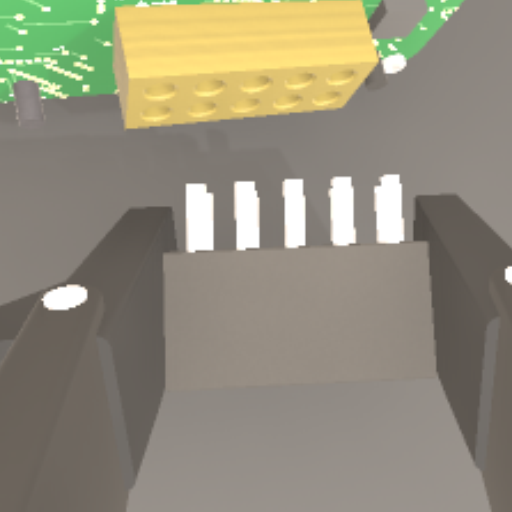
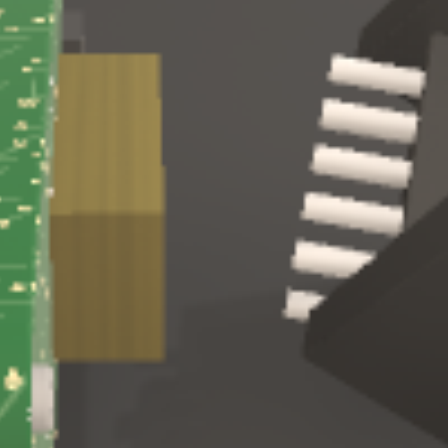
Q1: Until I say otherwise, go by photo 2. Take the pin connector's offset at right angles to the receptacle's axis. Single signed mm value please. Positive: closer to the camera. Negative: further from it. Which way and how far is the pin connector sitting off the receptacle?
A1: -3

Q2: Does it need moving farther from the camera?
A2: No.

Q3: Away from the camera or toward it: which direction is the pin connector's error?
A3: Away from the camera.

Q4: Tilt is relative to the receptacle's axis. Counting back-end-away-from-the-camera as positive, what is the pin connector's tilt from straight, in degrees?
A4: -5 degrees

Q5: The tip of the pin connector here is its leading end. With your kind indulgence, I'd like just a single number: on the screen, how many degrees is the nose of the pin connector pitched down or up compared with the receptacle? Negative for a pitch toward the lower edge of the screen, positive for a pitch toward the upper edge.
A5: +11°

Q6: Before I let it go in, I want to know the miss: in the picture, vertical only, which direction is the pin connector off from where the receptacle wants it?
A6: Up

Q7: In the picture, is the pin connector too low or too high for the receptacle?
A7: It's too high in the picture.

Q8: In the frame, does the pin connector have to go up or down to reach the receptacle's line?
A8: It has to go down in the frame.
